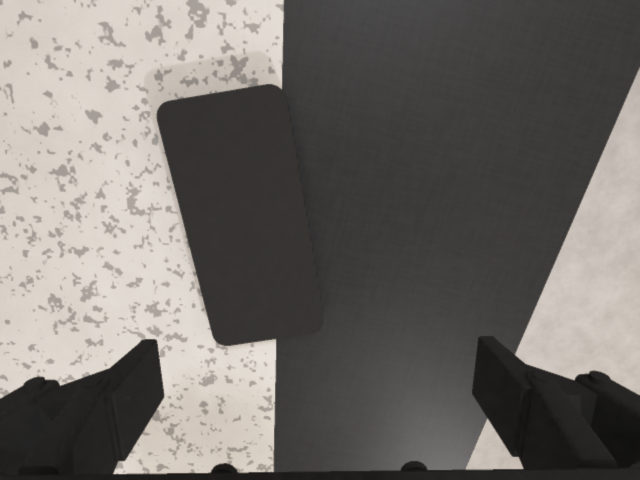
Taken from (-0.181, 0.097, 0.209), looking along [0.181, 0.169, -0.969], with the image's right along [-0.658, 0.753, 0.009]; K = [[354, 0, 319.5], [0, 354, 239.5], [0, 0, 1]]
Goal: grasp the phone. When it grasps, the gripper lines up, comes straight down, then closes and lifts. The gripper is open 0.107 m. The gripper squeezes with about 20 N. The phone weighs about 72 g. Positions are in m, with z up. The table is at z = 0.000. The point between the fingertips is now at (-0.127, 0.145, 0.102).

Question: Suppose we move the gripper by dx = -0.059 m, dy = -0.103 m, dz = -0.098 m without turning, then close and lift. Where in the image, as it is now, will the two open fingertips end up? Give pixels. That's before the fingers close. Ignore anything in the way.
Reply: (142, 72) and (344, 72)

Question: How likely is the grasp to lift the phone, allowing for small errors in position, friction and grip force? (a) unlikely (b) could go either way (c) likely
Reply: a

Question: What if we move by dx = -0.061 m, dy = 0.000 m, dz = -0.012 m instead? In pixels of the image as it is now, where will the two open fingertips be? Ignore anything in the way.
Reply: (279, 228) and (591, 226)

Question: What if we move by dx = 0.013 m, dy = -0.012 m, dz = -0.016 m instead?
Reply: (134, 348) and (410, 345)

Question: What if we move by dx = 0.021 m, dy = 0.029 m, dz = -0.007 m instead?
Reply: (200, 437) and (478, 433)
